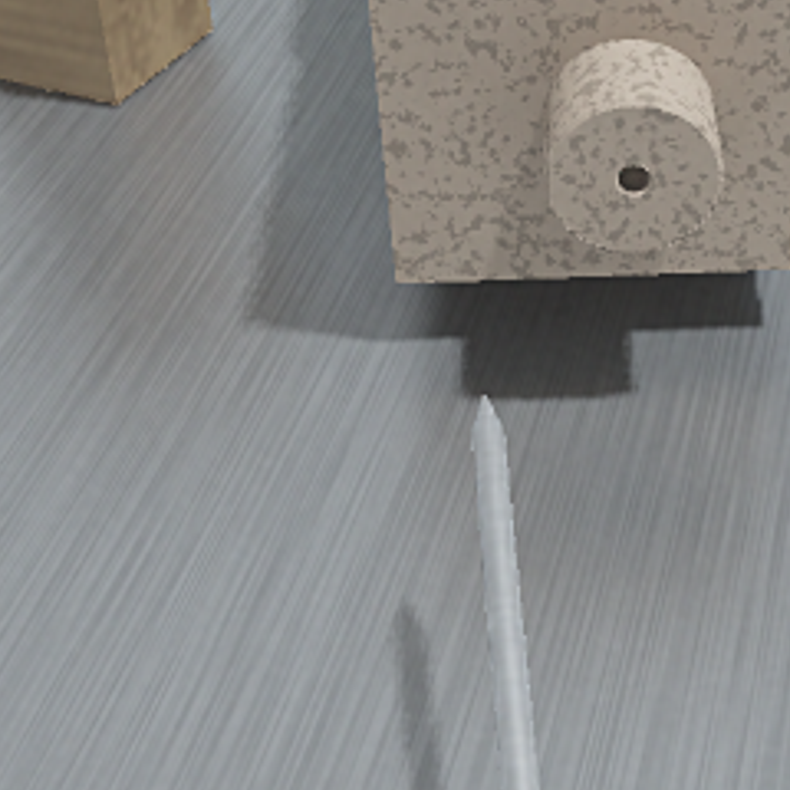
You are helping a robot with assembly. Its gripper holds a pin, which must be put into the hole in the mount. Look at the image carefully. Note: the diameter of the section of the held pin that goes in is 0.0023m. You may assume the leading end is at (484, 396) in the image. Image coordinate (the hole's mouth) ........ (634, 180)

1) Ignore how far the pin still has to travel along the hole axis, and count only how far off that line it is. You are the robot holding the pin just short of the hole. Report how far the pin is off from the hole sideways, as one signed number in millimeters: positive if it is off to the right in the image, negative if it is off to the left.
-12.3 mm

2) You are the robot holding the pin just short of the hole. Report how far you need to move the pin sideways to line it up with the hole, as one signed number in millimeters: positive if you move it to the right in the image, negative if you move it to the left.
+12.3 mm

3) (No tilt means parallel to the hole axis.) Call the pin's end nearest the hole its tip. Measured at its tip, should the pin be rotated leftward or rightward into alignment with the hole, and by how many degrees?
Rightward, 4.3°

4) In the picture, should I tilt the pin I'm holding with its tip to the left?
No

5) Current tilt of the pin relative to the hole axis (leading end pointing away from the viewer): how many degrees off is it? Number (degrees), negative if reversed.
-8.0

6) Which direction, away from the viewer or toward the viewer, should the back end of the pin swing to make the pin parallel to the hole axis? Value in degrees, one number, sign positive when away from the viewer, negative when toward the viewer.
-8.0

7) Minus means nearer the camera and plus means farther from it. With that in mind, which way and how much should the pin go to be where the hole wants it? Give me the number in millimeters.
-2.5 mm

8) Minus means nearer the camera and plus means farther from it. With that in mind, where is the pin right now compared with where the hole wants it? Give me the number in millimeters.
+2.5 mm

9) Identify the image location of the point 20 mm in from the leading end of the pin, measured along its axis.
(504, 615)

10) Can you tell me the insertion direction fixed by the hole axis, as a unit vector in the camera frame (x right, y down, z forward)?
[-0.04, -0.55, 0.83]

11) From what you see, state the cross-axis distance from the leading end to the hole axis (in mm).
12.5
